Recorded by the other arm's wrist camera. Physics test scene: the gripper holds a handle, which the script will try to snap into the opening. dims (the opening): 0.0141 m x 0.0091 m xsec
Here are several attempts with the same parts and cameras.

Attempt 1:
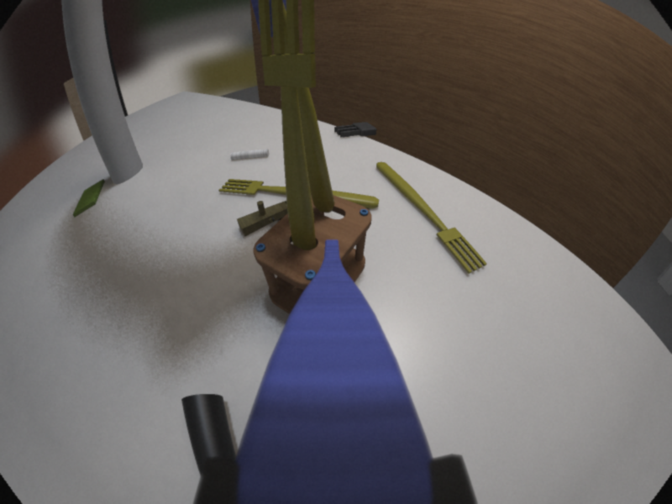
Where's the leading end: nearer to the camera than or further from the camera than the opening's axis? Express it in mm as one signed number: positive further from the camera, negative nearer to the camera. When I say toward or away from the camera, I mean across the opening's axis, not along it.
0.6
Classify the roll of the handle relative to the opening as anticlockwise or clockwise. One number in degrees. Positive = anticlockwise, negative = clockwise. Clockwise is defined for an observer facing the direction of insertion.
0
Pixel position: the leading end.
[325, 210]

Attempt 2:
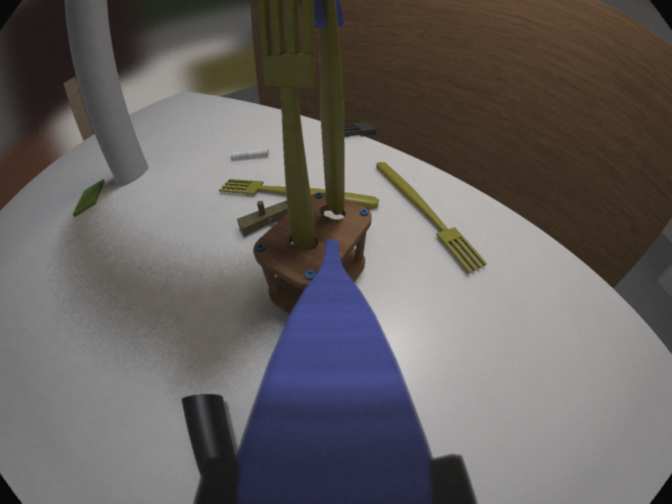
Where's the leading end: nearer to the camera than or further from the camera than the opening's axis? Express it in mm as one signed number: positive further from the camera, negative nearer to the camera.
-0.7
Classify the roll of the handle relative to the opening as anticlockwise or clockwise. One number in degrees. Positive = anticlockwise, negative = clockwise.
-28
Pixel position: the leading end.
[335, 210]

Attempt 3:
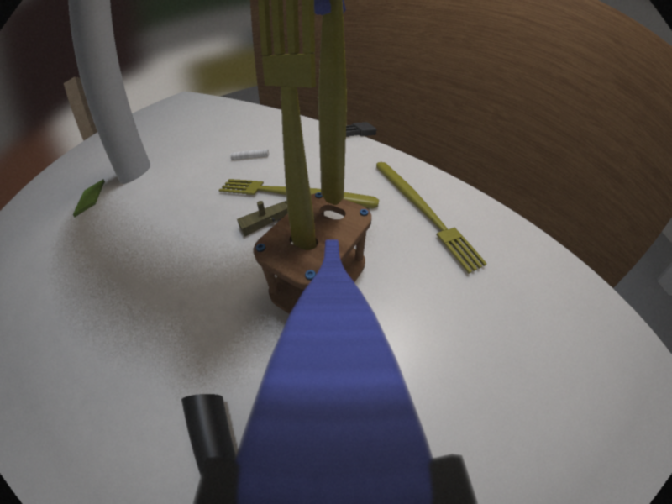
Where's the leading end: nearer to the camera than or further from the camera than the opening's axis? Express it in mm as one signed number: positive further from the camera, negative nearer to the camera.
0.0
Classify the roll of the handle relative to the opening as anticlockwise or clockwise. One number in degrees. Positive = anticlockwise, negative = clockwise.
0
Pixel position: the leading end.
[332, 201]

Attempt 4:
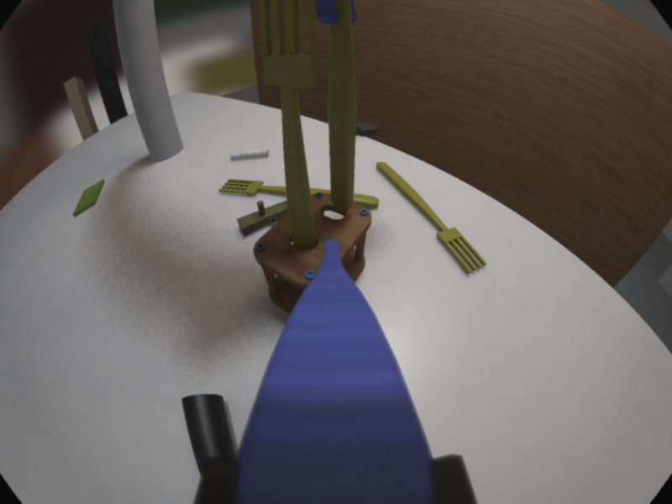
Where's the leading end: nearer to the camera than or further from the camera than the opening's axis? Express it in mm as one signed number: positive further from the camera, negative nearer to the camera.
-0.8
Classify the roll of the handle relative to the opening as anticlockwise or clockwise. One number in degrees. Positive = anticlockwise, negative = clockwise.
-3
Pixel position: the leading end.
[342, 208]

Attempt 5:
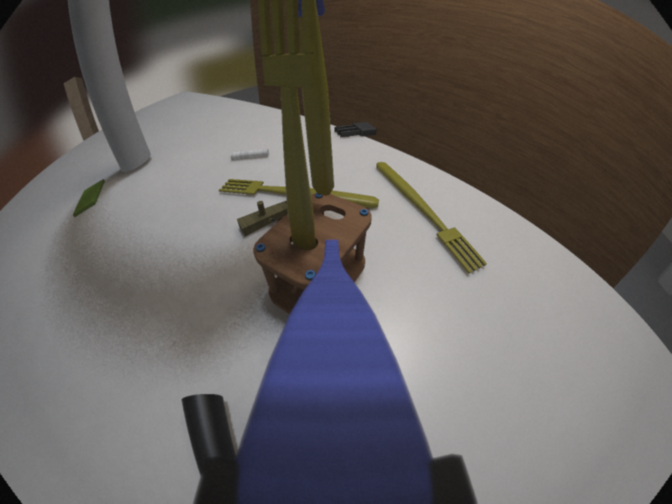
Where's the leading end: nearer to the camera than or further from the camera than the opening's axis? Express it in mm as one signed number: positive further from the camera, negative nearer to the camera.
3.3
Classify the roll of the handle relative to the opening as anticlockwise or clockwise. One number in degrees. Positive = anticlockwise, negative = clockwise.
1
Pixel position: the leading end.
[323, 193]

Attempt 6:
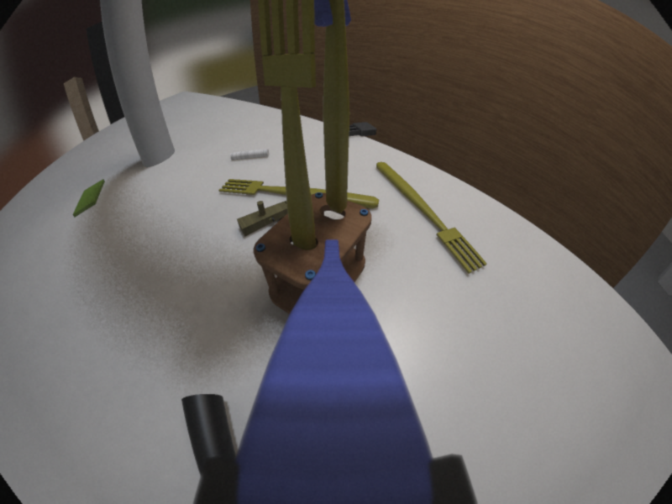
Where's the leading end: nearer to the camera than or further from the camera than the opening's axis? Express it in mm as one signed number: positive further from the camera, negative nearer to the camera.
-0.4
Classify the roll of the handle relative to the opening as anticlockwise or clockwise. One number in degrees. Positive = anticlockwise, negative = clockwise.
-14
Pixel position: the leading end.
[336, 209]

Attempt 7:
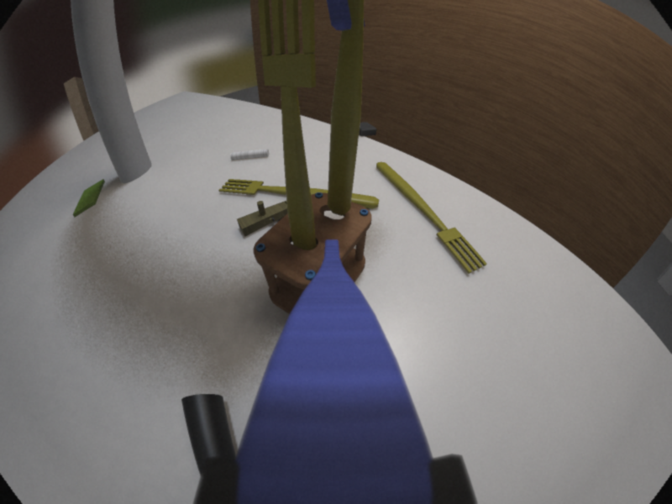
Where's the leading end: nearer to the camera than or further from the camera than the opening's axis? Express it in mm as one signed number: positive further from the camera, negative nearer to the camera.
-0.8
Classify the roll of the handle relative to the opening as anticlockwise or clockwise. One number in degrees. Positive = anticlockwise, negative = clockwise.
11
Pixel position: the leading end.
[338, 212]

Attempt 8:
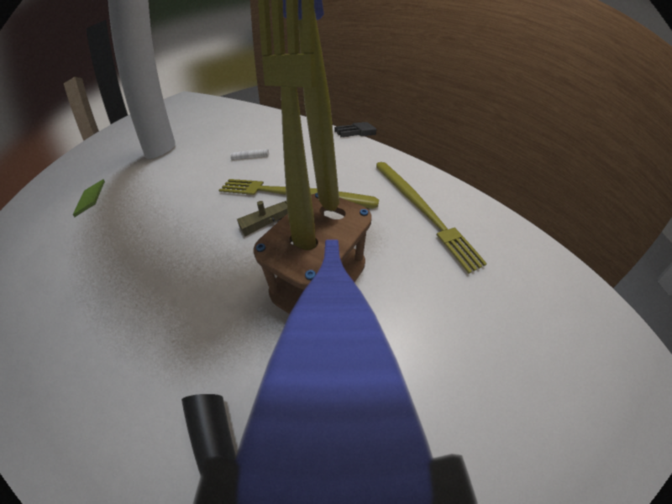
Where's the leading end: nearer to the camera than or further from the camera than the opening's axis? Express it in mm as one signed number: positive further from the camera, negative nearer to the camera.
-3.9
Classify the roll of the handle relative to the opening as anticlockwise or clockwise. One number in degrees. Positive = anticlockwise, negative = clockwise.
-16
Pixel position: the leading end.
[329, 207]
